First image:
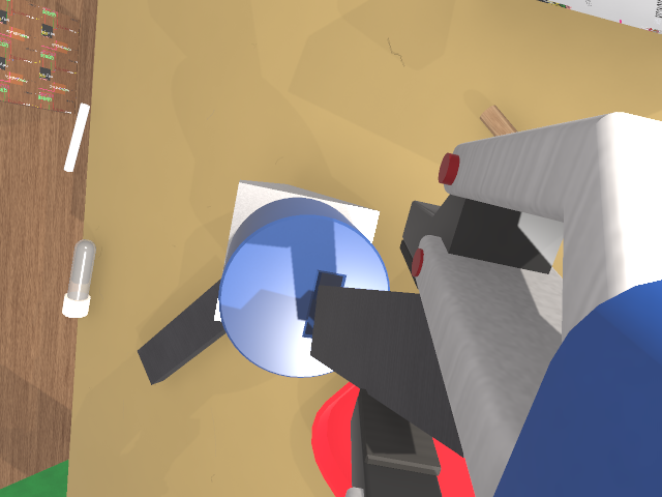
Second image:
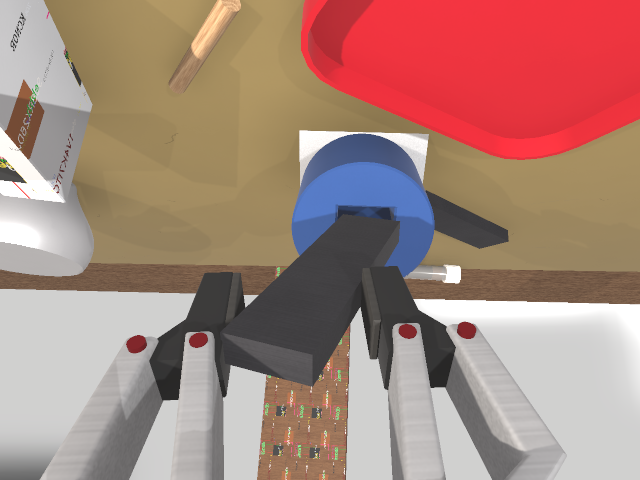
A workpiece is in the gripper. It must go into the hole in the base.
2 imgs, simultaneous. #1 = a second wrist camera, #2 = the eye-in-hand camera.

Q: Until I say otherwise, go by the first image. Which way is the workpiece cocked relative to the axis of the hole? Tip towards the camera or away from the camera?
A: Away

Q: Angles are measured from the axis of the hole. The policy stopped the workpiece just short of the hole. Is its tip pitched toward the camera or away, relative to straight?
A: Its tip is pitched away from the camera.

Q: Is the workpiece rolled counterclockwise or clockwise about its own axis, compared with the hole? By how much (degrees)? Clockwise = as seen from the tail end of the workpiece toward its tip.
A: 2° counterclockwise

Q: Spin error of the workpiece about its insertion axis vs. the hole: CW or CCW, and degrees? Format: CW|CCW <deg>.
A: CCW 2

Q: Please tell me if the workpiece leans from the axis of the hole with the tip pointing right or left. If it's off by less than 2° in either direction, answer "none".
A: Left

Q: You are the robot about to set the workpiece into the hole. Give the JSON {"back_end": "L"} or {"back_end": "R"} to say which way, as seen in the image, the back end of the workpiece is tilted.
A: {"back_end": "R"}

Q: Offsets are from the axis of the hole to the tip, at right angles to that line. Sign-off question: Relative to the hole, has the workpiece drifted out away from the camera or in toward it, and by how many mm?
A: Out away from the camera, 1.6 mm

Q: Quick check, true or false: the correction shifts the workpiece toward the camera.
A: True

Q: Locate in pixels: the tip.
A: [326, 321]

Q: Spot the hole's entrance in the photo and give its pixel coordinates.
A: [324, 306]

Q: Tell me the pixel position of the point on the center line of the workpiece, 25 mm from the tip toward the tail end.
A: [349, 328]

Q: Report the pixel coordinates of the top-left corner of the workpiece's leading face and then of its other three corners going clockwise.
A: [318, 285], [343, 288], [334, 357], [310, 355]

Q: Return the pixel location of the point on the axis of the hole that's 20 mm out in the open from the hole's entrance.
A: [332, 327]

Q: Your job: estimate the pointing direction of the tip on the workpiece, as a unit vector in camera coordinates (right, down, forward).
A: [-0.29, 0.05, 0.96]

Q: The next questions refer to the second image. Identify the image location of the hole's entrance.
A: [365, 217]

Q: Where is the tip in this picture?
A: [370, 227]

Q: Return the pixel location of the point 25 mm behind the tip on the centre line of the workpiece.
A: [353, 249]

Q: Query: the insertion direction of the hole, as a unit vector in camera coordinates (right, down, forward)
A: [0.06, -0.47, 0.88]

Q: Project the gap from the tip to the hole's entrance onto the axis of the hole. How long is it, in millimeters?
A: 10.3 mm

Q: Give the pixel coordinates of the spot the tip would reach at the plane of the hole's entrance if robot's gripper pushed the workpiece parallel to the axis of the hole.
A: [369, 217]

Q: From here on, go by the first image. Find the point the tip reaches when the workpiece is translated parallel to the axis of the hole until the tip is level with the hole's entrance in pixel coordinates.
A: [323, 310]

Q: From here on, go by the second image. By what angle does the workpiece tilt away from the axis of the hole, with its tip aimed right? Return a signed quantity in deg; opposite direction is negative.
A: 17

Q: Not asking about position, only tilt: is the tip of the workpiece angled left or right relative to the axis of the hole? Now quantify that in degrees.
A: 17° right
